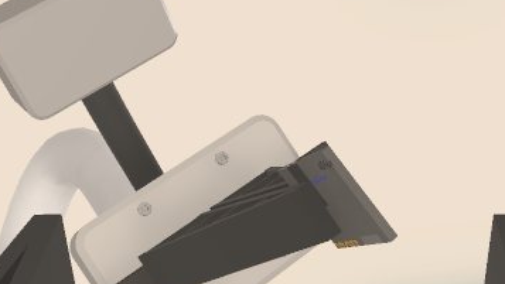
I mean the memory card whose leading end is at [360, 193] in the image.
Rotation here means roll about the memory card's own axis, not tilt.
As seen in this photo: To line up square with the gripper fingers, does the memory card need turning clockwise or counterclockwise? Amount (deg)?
4° clockwise

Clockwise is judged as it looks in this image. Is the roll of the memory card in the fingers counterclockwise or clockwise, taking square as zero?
Counterclockwise

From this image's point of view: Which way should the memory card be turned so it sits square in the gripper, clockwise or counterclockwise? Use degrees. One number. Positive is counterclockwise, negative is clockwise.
-4
